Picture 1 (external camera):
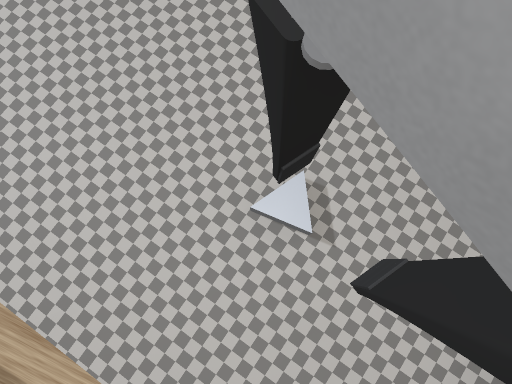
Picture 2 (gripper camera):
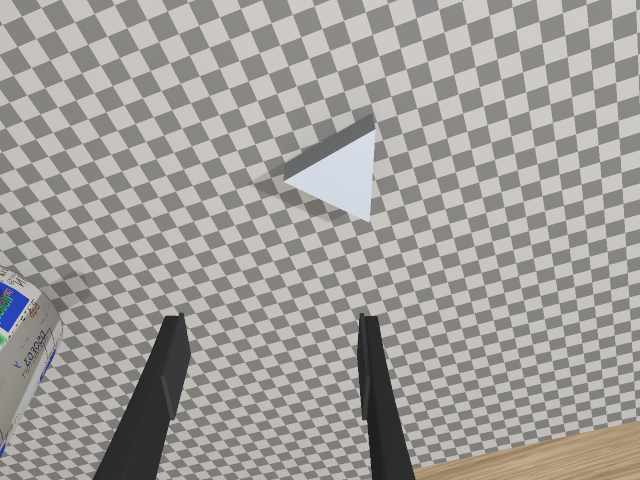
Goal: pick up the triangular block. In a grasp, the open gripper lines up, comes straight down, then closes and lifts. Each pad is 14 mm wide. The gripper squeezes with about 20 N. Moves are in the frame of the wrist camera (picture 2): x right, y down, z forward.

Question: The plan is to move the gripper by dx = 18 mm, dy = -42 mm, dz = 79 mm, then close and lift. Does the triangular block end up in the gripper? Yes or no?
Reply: No

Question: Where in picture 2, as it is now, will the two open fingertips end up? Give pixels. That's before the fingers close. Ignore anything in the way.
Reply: [283, 190] and [390, 190]

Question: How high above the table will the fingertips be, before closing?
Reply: 21 mm

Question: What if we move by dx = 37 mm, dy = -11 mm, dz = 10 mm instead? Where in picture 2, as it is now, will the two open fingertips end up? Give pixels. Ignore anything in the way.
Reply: [341, 286] and [499, 286]

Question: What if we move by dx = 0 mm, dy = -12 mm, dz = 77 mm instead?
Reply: [236, 269] and [344, 269]
